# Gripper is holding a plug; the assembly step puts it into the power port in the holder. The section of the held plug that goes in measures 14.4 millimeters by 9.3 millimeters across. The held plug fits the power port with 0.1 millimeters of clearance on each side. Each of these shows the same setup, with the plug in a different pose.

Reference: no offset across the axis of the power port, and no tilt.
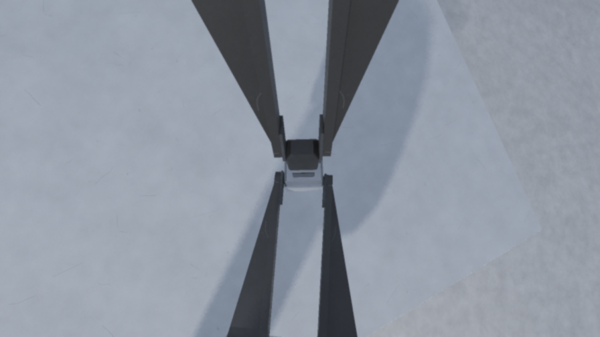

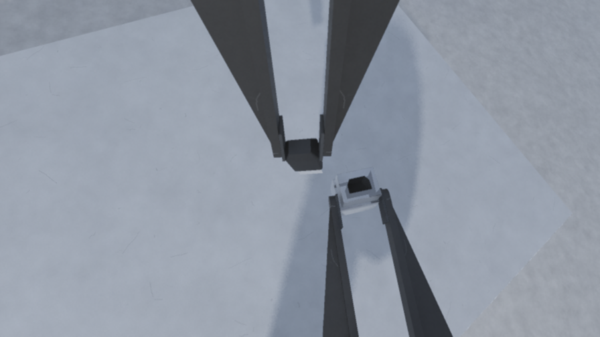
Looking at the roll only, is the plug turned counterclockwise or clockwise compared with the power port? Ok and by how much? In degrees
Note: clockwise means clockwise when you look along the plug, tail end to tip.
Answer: Clockwise, 11°
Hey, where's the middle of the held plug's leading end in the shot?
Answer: (311, 166)
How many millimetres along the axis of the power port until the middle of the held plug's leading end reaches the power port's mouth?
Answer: 2.7 mm

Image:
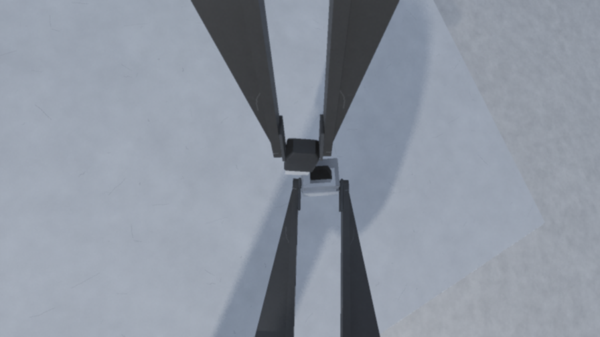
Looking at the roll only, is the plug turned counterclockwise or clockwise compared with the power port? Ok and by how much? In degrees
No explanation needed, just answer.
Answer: Clockwise, 5°
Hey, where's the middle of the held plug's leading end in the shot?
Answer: (296, 167)
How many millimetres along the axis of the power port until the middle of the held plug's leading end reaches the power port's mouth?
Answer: Hard to tell when looking along the axis: roughly 0 to 15 mm. A look from the side would settle it.

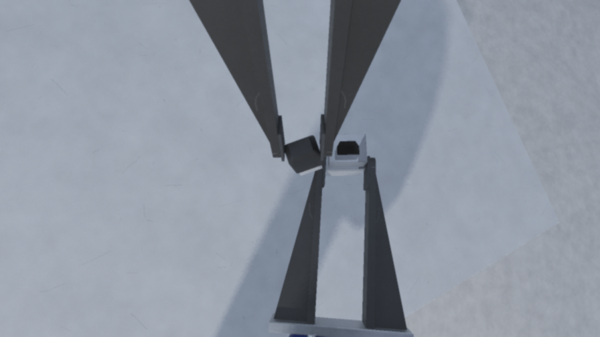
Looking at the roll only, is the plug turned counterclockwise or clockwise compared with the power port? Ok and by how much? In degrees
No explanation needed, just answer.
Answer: Counterclockwise, 17°
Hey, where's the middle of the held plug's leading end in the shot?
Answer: (309, 165)
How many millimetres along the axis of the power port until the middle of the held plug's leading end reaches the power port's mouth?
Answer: 1.4 mm

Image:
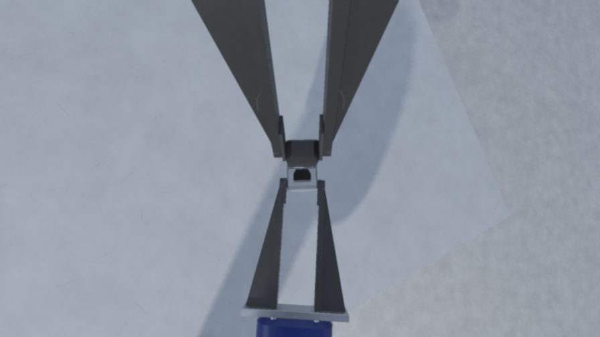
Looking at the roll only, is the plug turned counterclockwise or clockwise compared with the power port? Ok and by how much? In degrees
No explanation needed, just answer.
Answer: Clockwise, 1°
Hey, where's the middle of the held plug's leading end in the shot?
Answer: (301, 160)
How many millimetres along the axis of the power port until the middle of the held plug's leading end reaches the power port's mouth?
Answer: Hard to tell when looking along the axis: roughly 38 to 63 mm. A look from the side would settle it.

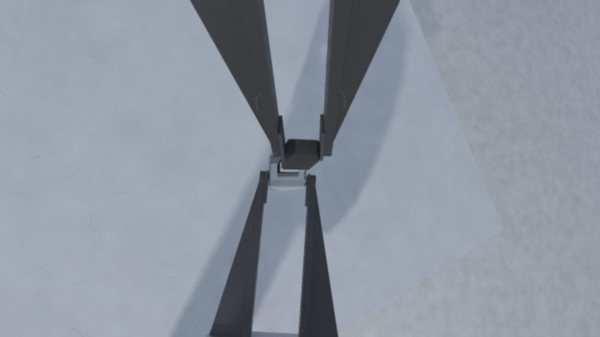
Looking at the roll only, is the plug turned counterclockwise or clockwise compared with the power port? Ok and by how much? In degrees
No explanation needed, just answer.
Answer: 0°
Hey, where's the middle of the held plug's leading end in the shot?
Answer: (291, 165)
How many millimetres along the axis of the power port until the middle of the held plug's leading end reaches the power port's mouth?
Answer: Hard to tell when looking along the axis: roughly 0 to 14 mm. A look from the side would settle it.

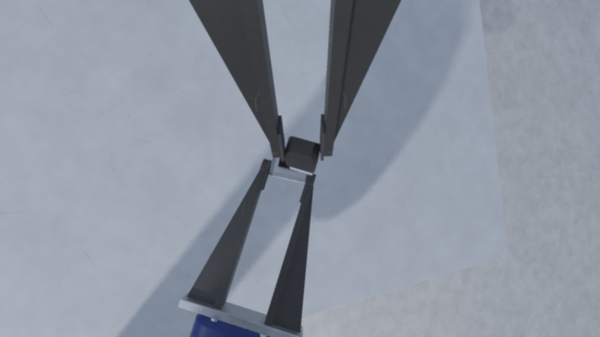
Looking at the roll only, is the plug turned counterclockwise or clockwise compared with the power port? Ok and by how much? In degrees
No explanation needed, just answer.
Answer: Clockwise, 5°
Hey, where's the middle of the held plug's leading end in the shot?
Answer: (303, 165)
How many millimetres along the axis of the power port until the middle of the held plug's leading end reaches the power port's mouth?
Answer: Hard to tell when looking along the axis: roughly 0 to 15 mm. A look from the side would settle it.

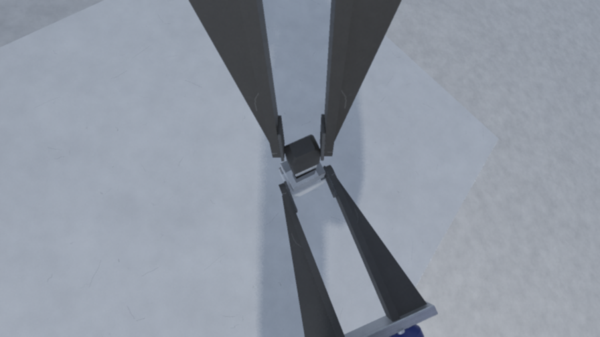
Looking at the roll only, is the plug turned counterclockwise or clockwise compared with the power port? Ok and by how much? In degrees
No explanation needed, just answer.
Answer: Clockwise, 2°
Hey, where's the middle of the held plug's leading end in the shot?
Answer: (303, 165)
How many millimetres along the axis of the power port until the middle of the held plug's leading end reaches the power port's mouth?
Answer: Hard to tell when looking along the axis: roughly 0 to 12 mm. A look from the side would settle it.
